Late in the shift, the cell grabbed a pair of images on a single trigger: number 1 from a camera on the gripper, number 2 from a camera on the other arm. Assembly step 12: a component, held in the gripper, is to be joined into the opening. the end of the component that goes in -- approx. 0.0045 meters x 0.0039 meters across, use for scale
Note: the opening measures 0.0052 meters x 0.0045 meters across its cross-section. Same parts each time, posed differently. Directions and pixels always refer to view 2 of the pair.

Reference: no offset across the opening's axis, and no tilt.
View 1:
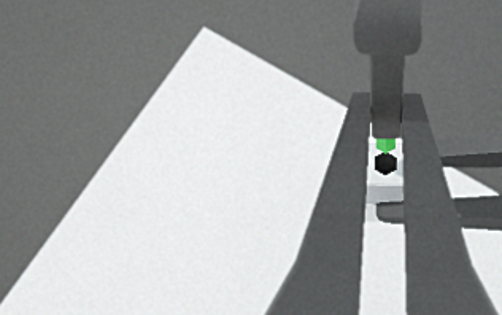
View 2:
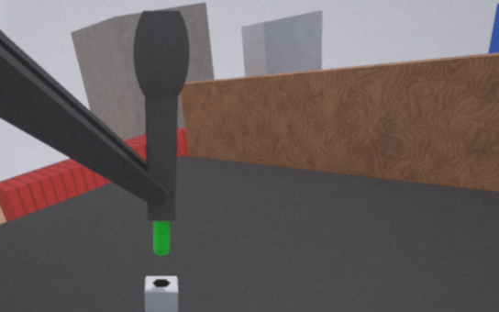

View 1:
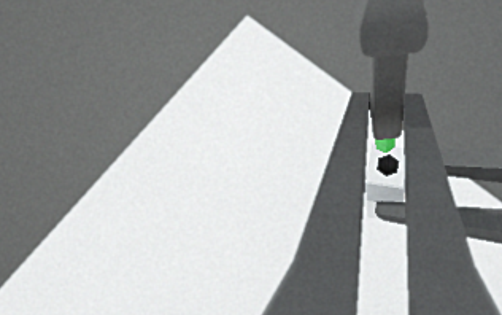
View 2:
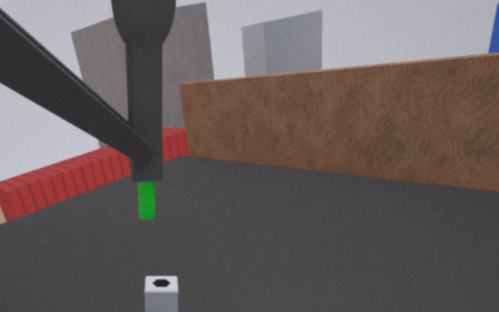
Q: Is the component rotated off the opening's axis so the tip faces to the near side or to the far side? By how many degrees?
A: 0°
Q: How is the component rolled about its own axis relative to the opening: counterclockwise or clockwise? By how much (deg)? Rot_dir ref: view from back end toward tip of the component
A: 15° counterclockwise
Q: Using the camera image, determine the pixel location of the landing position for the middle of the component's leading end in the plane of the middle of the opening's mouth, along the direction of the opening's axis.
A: (148, 282)
